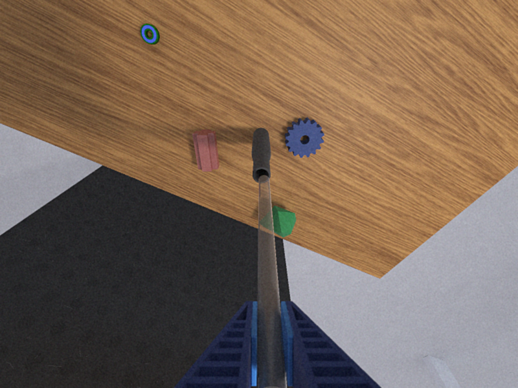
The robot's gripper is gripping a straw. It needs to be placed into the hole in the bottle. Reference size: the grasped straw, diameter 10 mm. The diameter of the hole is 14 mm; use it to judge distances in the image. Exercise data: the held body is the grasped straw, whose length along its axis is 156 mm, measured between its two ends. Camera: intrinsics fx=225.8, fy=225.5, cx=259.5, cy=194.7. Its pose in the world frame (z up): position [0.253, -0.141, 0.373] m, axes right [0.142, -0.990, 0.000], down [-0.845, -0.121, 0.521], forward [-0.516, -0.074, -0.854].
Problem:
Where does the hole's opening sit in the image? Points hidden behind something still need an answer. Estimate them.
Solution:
(261, 175)
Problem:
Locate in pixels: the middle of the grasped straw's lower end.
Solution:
(264, 180)
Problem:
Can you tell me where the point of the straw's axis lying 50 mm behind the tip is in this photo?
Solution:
(265, 210)
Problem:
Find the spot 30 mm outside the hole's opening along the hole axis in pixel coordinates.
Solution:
(261, 191)
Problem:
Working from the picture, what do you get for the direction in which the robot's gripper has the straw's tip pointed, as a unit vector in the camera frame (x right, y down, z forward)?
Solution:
[0.00, -0.50, 0.87]
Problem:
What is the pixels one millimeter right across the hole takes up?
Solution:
1.0
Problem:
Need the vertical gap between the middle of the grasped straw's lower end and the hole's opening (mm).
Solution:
10.9 mm
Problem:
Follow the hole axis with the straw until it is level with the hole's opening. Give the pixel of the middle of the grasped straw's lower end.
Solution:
(263, 174)
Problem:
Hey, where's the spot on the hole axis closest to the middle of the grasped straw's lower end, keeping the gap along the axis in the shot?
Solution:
(261, 180)
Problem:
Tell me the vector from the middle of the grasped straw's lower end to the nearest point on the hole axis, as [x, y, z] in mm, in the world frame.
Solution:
[-0.9, 2.1, 0.0]
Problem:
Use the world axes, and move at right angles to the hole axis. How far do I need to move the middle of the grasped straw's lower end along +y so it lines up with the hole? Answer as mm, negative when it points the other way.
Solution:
2.1
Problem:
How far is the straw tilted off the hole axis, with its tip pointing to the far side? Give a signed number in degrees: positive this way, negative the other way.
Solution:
1.3
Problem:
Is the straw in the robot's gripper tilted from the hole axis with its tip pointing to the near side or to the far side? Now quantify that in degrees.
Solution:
Far side, 1.3 degrees
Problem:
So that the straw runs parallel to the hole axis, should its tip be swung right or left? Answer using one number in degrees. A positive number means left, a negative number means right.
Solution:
-0.1
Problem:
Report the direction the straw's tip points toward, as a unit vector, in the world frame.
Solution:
[-0.02, 0.00, -1.00]
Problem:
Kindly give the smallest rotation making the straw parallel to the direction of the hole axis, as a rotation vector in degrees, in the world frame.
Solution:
[0, -1, 0]
